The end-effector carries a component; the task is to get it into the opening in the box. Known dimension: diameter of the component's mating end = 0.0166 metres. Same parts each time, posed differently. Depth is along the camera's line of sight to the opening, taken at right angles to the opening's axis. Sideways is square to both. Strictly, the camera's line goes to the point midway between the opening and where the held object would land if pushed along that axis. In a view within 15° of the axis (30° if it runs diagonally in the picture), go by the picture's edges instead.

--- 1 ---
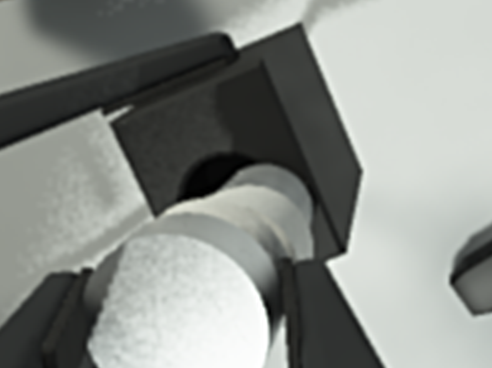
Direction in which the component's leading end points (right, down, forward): [0.16, -0.33, 0.93]

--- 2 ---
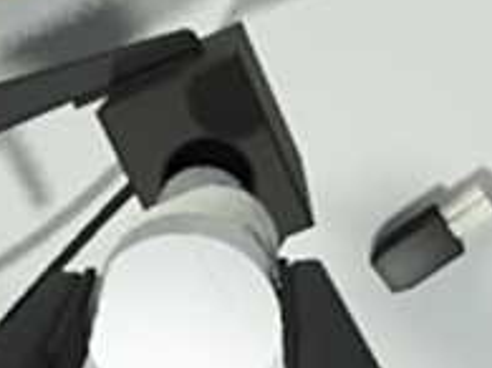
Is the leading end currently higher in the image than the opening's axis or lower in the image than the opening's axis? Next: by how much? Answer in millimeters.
0.0 mm
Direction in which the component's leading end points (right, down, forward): [-0.07, -0.33, 0.94]

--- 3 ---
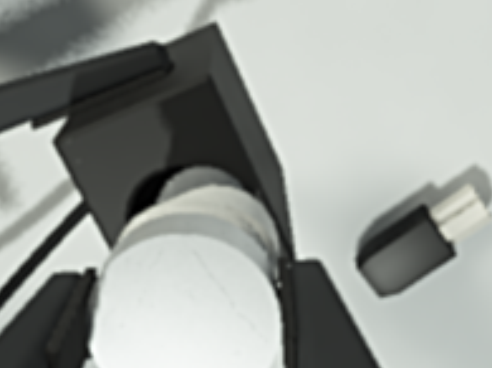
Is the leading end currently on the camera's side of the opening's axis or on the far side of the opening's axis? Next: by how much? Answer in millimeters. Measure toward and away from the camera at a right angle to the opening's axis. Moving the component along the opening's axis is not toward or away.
Camera's side, 2.2 mm
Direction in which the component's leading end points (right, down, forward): [-0.07, -0.33, 0.94]

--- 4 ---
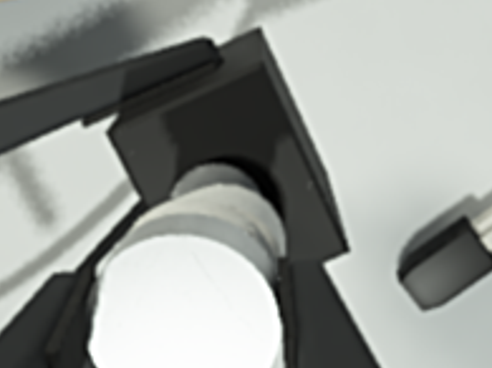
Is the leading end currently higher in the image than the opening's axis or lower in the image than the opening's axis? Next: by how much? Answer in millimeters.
0.0 mm
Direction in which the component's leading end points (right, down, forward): [-0.02, -0.34, 0.94]

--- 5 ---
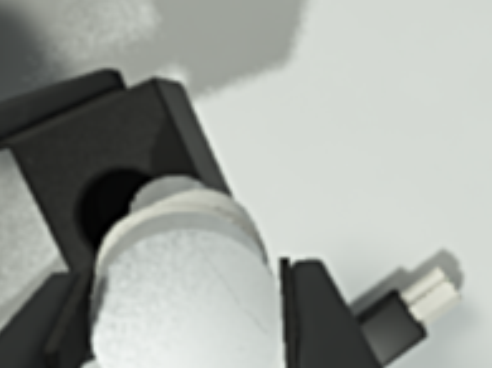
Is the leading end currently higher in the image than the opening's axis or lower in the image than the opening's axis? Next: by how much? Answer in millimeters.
Higher, 0.3 mm
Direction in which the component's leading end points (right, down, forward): [-0.17, -0.29, 0.94]

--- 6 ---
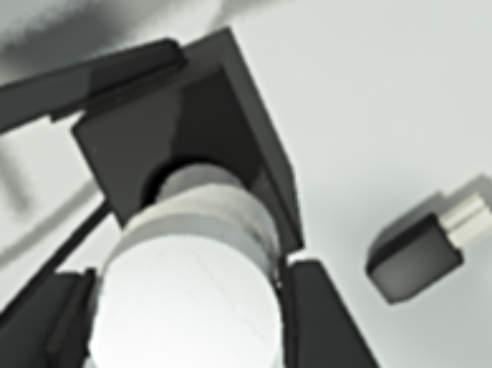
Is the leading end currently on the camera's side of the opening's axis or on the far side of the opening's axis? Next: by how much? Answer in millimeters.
Camera's side, 1.8 mm
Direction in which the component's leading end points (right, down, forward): [-0.07, -0.34, 0.94]

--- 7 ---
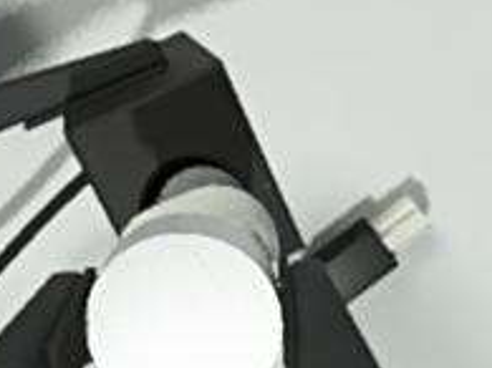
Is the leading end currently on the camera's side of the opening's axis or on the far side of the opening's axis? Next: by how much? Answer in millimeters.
Far side, 1.0 mm
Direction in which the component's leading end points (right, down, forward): [-0.07, -0.33, 0.94]

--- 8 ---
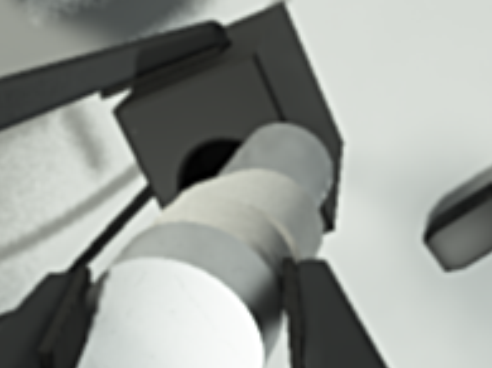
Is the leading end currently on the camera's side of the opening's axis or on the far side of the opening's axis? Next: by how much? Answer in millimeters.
Camera's side, 13.4 mm
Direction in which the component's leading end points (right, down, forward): [0.24, -0.50, 0.83]
